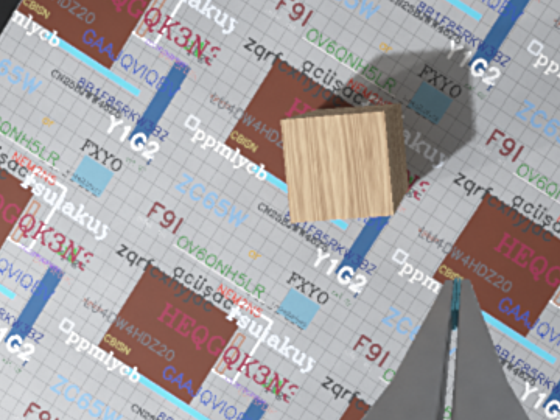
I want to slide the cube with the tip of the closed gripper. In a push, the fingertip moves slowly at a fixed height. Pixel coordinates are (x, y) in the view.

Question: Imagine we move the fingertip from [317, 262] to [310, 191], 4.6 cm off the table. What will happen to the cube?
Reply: It slides, and turns clockwise by about 15° (seen from above).
